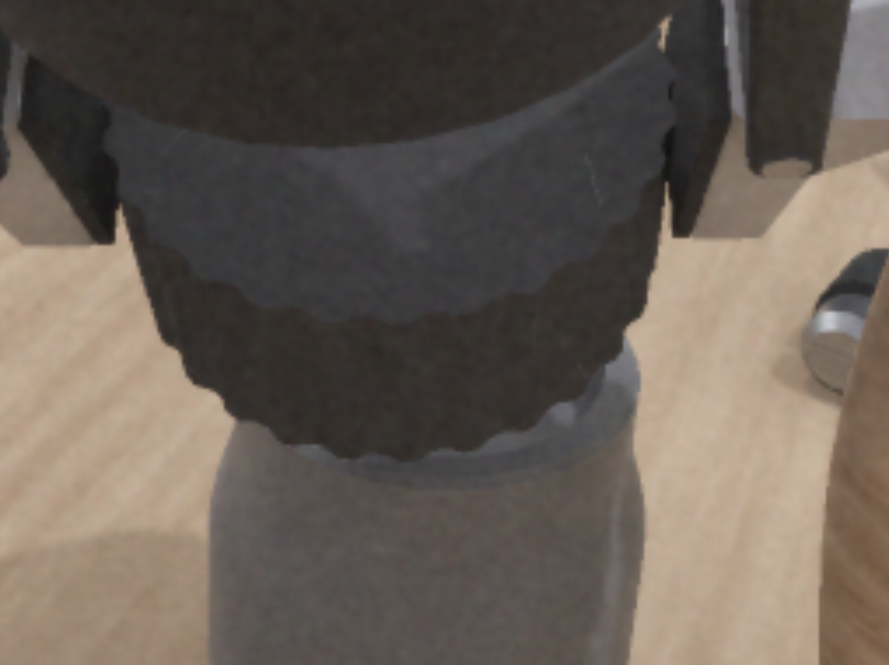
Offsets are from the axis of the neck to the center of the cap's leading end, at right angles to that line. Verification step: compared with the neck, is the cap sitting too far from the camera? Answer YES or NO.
NO
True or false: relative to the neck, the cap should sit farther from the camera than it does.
True
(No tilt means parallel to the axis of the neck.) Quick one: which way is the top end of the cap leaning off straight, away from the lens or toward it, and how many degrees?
Toward the lens, 24°
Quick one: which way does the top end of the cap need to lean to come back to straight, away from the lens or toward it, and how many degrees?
Away from the lens, 24°
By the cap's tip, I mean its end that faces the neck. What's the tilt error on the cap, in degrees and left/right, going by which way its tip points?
4° right
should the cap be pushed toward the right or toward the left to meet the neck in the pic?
toward the right
